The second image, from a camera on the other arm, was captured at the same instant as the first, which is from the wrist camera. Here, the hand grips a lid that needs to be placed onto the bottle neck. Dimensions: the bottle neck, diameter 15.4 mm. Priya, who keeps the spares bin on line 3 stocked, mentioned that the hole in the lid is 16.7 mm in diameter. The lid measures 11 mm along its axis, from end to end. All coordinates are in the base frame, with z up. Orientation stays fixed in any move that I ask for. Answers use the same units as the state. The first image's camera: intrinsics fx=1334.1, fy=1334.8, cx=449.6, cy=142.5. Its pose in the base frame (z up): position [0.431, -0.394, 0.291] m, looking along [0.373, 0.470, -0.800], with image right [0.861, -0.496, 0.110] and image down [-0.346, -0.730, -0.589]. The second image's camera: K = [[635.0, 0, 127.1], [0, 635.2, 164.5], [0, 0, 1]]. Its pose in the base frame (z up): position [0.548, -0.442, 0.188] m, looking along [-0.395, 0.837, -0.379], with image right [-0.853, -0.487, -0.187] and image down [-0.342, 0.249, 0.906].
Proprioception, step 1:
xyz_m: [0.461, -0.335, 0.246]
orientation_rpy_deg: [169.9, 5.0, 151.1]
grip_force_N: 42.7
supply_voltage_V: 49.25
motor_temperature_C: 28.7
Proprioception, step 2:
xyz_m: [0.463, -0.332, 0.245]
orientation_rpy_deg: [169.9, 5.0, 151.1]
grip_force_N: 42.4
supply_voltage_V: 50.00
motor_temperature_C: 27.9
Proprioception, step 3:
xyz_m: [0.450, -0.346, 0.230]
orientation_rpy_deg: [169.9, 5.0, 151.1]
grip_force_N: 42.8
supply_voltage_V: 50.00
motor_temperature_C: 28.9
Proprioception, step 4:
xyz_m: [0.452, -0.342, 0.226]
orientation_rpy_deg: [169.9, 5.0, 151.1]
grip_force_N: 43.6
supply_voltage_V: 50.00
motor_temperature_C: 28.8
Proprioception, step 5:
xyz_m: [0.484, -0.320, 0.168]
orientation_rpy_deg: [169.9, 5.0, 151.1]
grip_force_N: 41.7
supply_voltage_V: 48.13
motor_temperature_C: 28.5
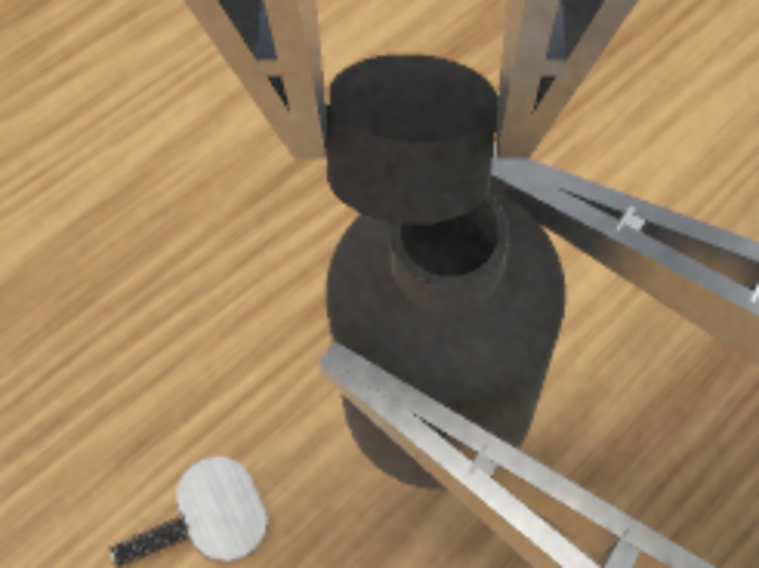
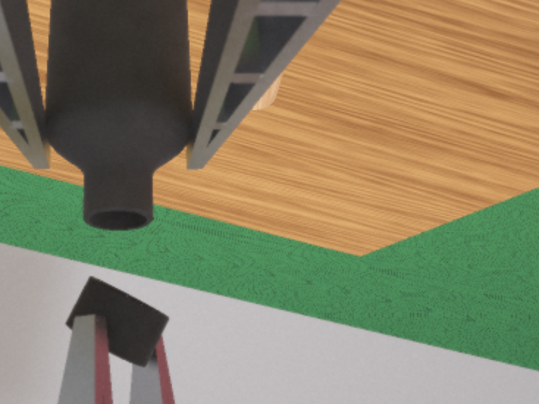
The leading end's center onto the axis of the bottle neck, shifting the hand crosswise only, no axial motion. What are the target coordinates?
[0.488, -0.323, 0.168]
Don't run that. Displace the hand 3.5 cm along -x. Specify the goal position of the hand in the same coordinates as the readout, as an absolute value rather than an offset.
[0.449, -0.320, 0.168]
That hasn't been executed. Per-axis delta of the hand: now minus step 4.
[0.032, 0.022, -0.058]
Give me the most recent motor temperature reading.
28.5 C
